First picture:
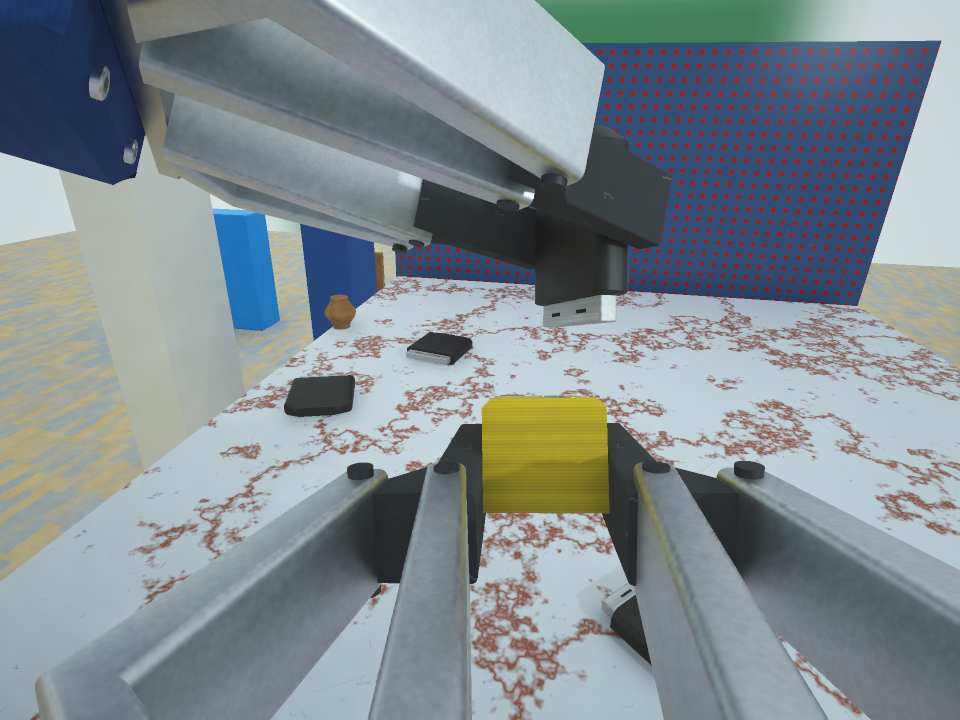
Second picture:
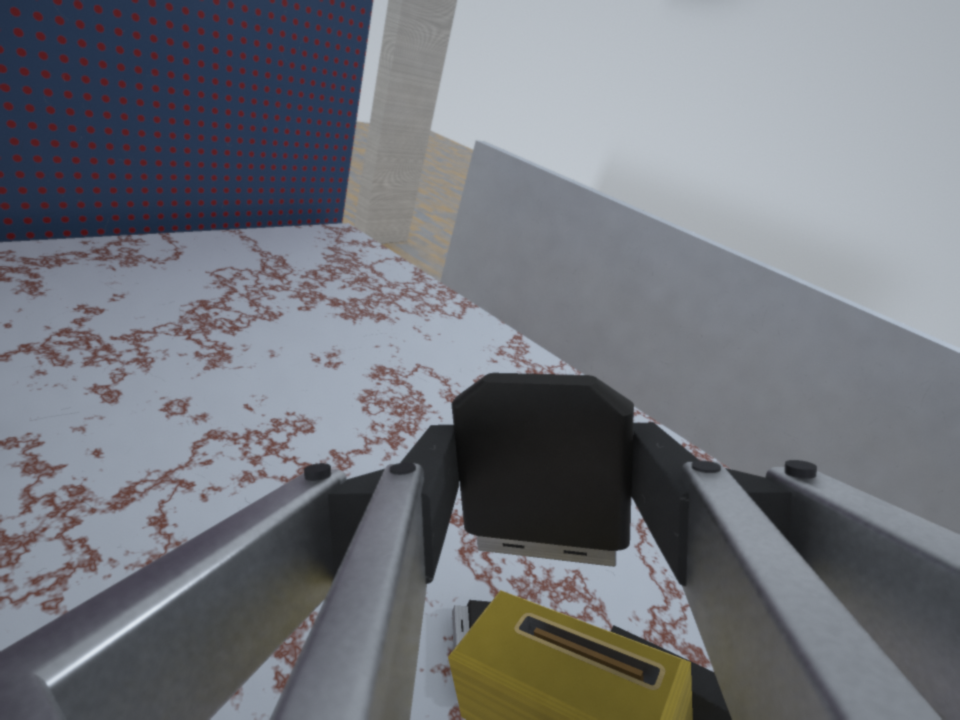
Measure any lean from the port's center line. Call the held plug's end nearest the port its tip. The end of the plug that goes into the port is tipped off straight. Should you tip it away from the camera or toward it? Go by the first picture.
toward

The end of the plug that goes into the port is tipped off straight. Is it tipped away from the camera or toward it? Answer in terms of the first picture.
away

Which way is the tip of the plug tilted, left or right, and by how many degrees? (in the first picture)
Left, 2 degrees

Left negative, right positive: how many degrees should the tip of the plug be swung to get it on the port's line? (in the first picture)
2°

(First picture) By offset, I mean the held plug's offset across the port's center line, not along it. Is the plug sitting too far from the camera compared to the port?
Yes

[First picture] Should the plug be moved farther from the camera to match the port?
No

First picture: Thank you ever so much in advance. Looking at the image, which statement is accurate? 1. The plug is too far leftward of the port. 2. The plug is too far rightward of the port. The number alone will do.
2

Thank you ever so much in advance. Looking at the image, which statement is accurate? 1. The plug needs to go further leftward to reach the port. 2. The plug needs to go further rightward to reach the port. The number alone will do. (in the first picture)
1
